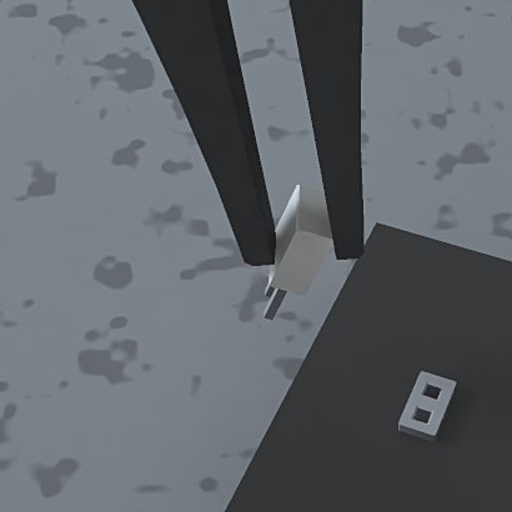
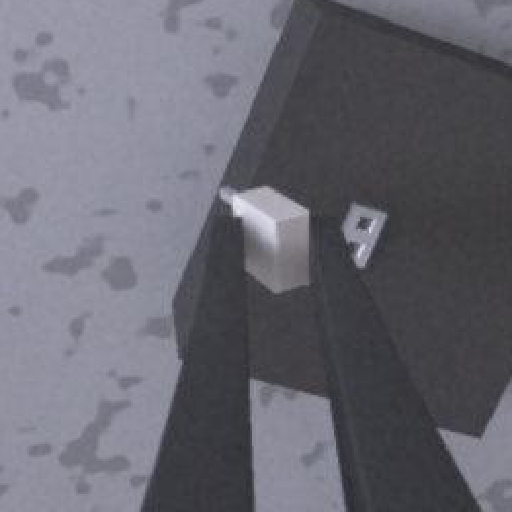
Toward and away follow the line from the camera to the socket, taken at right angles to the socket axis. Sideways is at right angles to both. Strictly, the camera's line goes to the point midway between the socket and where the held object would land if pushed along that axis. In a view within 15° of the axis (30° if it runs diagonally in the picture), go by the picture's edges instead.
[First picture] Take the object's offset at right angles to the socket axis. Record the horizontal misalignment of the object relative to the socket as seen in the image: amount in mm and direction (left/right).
26.4 mm left

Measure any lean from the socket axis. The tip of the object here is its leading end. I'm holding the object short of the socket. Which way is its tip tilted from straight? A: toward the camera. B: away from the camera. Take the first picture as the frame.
A

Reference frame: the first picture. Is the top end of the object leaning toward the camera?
No

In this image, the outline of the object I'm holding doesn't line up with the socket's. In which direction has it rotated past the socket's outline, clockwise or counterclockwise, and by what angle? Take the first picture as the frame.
Counterclockwise, 21°.

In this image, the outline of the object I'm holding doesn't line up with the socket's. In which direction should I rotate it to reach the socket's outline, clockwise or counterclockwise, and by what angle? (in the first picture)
Clockwise, 21°.

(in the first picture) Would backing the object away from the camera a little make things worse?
Yes

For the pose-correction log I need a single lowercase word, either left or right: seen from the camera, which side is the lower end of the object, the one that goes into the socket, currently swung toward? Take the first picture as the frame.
left
